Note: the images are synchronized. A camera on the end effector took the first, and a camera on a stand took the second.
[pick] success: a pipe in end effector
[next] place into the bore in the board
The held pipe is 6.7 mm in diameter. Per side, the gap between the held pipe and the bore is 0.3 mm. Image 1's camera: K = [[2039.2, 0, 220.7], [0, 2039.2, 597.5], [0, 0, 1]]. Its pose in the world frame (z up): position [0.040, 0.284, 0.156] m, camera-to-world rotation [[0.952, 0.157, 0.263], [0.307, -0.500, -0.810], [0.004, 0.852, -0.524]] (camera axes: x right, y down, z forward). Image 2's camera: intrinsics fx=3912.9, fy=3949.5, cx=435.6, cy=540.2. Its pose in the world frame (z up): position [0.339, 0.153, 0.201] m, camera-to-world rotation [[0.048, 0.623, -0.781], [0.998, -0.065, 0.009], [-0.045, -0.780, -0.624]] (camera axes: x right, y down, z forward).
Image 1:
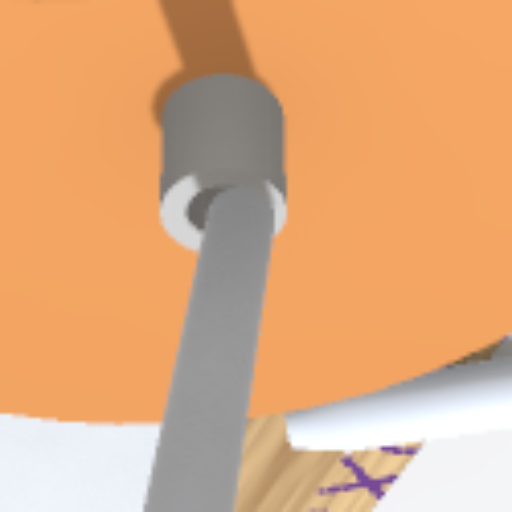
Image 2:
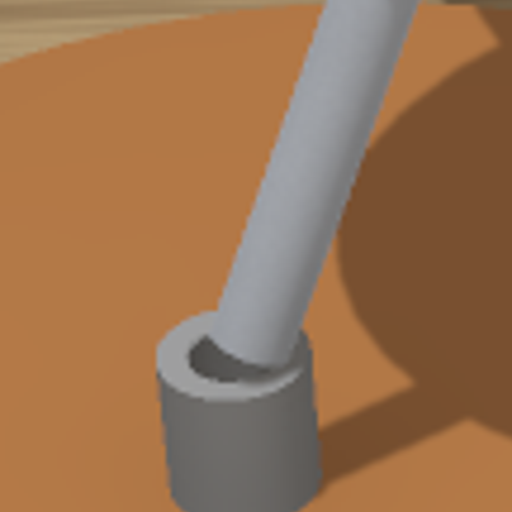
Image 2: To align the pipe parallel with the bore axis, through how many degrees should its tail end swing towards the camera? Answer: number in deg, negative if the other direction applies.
+12
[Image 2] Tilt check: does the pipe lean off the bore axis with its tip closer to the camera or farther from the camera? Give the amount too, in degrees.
closer, 12°
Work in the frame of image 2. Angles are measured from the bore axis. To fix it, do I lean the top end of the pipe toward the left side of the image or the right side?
Left side
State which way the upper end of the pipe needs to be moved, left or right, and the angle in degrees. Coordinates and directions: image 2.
Left, 23 degrees
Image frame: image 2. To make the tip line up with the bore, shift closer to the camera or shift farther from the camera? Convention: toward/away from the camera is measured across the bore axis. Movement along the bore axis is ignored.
farther
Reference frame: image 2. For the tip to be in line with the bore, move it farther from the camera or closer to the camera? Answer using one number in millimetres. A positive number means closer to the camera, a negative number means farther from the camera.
-1.4
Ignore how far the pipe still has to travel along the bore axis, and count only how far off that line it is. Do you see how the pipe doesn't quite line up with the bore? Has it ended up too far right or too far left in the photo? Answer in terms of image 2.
It's ended up too far right.
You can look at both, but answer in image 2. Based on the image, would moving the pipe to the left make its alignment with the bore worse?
No
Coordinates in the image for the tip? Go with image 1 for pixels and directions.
(241, 219)
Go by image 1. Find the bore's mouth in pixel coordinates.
(223, 213)
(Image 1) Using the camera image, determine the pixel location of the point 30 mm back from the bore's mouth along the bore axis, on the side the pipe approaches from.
(224, 463)
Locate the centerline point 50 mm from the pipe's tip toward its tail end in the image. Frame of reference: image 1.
(196, 469)
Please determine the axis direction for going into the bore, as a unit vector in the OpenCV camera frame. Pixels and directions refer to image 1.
[0.00, -0.85, 0.52]
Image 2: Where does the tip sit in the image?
(249, 345)
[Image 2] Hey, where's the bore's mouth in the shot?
(233, 353)
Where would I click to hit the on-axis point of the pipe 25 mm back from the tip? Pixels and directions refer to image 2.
(353, 56)
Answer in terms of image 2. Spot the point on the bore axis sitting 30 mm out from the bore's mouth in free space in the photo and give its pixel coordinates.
(202, 24)
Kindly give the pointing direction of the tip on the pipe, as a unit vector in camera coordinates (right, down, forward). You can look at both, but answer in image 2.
[-0.34, 0.86, 0.39]
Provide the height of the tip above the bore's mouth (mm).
1.6 mm
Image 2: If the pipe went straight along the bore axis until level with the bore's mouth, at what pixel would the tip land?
(250, 362)
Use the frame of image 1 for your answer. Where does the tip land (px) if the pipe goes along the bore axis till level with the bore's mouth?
(241, 207)
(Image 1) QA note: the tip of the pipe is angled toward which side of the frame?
Right
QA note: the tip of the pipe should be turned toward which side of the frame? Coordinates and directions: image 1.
Left
